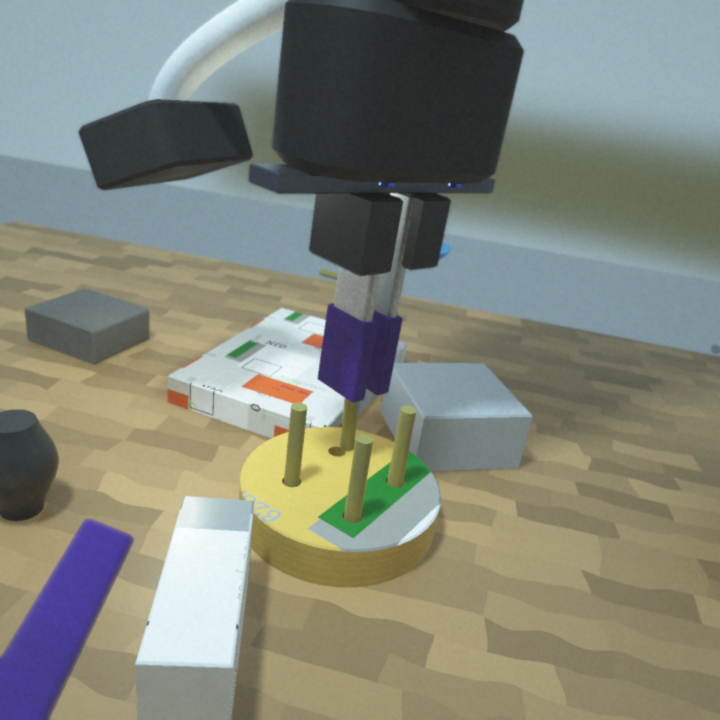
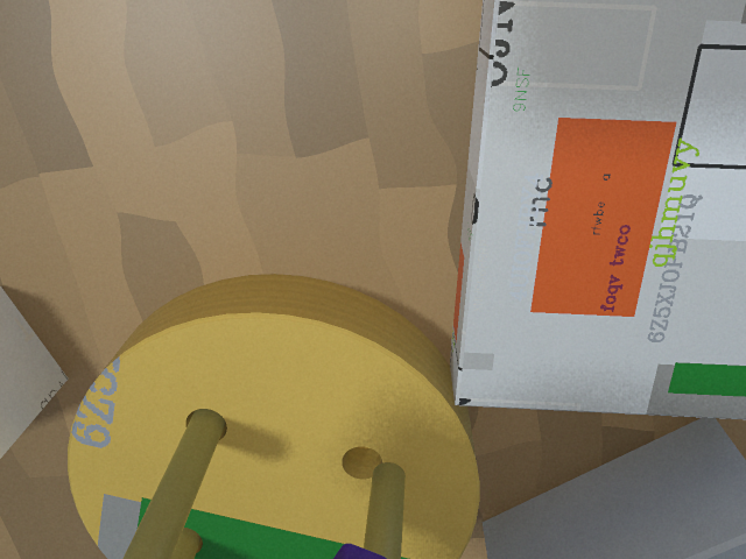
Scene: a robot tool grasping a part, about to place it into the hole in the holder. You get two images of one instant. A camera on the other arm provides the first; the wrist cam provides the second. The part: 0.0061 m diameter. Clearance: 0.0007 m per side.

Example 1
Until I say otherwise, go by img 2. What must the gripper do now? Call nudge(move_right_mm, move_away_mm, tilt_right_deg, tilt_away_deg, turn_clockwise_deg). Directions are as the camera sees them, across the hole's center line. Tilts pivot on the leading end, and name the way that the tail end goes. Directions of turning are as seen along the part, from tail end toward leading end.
nudge(-5.1, -2.3, 2, 1, 0)
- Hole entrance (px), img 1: (337, 451)
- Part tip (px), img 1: (347, 447)
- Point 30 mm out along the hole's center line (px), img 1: (345, 389)
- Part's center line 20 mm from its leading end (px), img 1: (350, 407)
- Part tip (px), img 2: (388, 475)
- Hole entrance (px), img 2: (362, 463)
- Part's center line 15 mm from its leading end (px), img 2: (383, 535)
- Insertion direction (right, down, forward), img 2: [0.04, -0.41, 0.91]
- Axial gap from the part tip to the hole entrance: 0.3 mm
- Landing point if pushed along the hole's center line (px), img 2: (388, 474)
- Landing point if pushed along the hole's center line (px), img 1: (346, 447)
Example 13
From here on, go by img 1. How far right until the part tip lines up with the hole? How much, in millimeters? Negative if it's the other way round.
-3.9
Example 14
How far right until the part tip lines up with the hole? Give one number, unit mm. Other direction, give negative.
-3.9
